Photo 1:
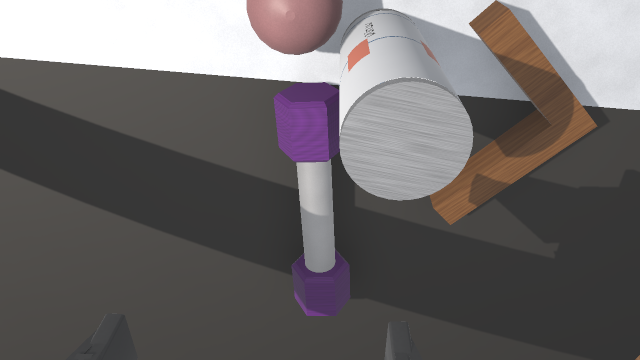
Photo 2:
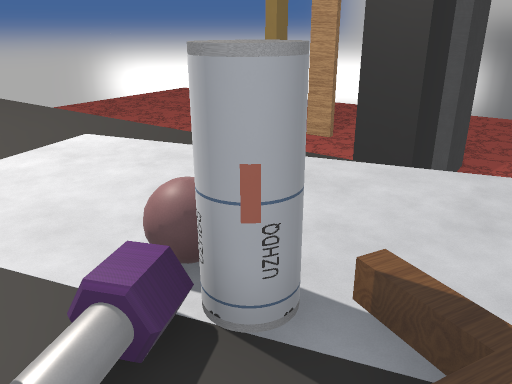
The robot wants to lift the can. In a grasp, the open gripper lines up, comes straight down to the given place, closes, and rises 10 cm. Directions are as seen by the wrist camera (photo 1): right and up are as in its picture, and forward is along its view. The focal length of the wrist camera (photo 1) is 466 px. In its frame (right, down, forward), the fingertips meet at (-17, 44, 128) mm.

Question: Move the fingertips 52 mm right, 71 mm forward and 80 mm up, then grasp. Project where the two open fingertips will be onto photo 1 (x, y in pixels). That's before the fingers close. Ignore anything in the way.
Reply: (319, 94) and (484, 95)

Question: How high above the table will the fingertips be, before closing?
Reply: 112 mm

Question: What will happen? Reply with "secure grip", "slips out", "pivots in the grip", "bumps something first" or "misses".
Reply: secure grip
